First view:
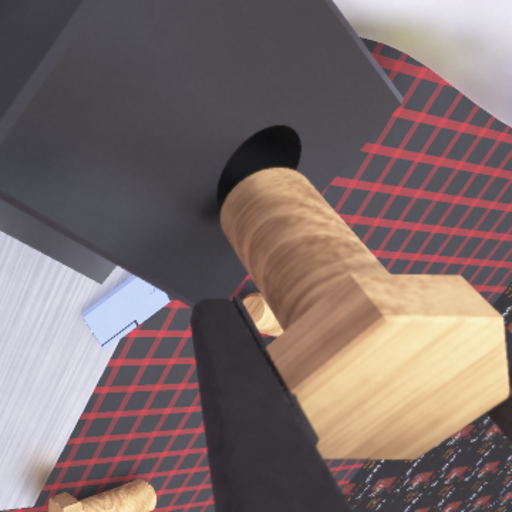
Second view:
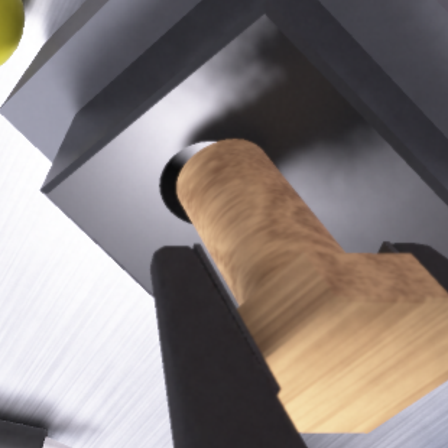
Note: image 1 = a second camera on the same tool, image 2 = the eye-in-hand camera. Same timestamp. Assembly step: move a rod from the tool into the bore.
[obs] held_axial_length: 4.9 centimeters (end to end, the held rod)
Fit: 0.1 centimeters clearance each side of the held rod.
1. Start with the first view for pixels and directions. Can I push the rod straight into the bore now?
No. Swing the rod's back end 10.5° up in the image and 19.1° away from the camera, pivoting on its tip. Shift the rod 3.9 mm up in the image and 1.8 mm toward the camera. Then guide it straight in.
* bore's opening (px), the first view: (259, 172)
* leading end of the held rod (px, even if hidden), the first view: (262, 203)
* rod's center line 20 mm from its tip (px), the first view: (307, 266)
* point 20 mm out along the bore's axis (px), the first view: (347, 228)
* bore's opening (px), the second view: (209, 185)
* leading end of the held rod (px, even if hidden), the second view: (218, 173)
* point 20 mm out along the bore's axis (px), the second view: (203, 242)
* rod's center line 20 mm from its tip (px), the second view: (262, 238)
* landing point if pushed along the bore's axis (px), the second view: (218, 165)
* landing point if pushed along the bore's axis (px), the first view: (249, 195)
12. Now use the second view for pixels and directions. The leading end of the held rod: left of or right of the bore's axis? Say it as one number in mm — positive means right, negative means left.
1.3
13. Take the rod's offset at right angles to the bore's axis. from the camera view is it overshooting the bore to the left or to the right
to the right
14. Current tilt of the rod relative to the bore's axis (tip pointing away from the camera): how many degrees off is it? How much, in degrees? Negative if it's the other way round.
-4.9
